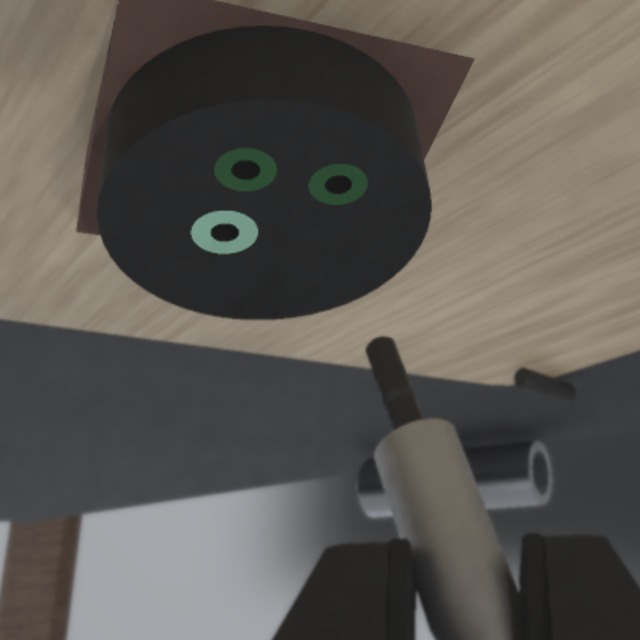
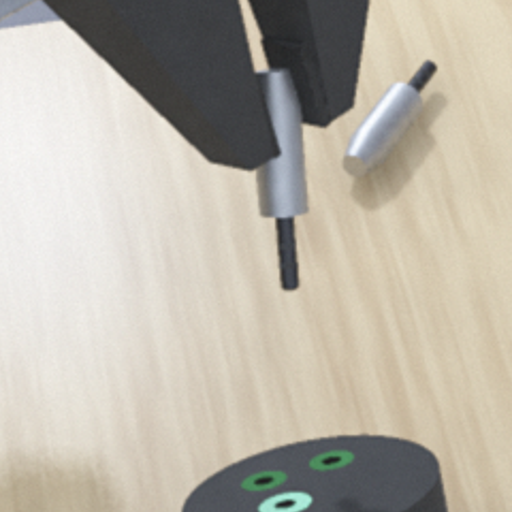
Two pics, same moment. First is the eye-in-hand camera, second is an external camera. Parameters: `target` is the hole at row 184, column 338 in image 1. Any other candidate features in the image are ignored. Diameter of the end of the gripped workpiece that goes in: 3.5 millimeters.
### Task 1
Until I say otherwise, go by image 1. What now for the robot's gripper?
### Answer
Swing the gripped workpiece's back end 9.7° left and 2.4° away from the camera, pivoting on its tip. Move the gripped workpiece 3 mm left and 6 mm away from the camera. Then slide it straight in.
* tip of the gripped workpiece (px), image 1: (379, 343)
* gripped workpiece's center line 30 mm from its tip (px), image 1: (465, 585)
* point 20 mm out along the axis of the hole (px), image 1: (351, 297)
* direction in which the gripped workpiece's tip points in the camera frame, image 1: [-0.34, -0.67, 0.66]
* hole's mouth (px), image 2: (331, 460)
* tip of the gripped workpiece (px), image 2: (290, 289)
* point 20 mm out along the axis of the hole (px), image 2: (311, 358)
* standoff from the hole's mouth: 31 mm
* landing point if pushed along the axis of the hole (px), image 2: (322, 449)
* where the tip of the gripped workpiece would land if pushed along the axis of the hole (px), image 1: (354, 153)

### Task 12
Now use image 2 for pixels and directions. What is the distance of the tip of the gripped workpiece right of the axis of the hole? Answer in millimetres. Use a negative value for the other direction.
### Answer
-1

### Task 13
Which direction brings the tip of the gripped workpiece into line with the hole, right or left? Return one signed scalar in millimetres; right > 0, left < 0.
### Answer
1
